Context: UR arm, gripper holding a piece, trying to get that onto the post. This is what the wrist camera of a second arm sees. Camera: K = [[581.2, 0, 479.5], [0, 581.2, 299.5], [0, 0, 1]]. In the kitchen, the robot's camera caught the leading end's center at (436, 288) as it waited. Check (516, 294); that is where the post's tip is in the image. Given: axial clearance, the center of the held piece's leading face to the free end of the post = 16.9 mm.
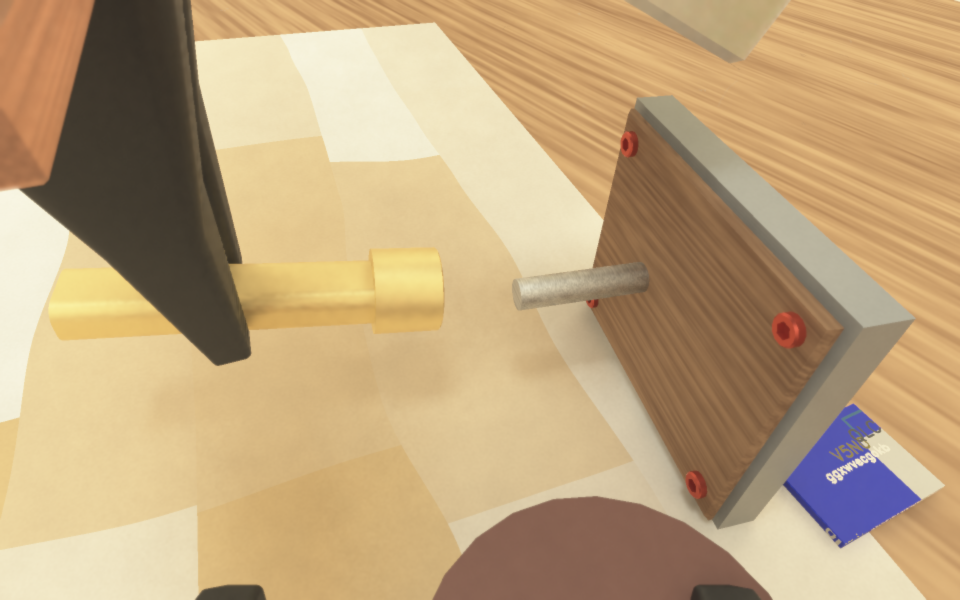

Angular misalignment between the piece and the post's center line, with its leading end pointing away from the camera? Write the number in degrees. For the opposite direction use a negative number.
+3

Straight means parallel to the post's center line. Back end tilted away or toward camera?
toward

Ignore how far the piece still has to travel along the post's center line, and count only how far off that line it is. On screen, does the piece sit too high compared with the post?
Yes

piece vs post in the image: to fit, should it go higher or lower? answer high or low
low

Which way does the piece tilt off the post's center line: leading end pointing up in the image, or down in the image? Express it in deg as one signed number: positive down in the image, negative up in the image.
+5

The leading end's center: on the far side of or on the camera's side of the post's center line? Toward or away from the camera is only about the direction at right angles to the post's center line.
far side
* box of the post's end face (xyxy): [512, 278, 521, 310]
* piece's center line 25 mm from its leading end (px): (313, 293)
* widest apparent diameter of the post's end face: 32 px
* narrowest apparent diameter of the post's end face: 9 px
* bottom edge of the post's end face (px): (518, 310)
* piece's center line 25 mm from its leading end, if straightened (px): (315, 305)
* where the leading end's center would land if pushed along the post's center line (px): (512, 278)
